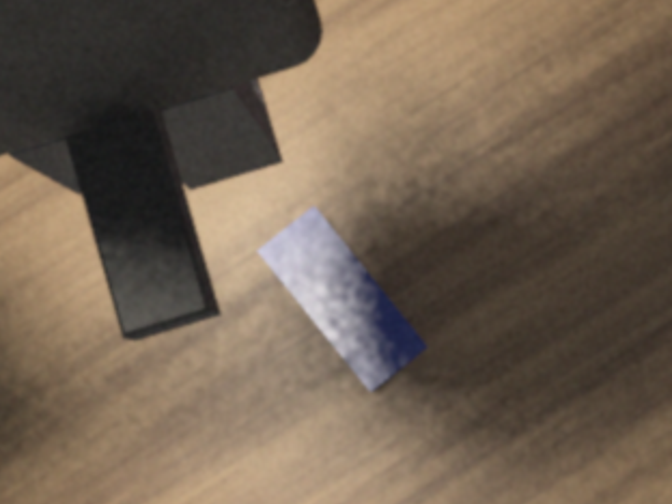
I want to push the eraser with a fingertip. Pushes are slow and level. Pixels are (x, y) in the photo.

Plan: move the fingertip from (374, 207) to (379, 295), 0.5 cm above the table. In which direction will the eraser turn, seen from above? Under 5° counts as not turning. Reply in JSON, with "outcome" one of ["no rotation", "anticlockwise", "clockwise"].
{"outcome": "clockwise"}
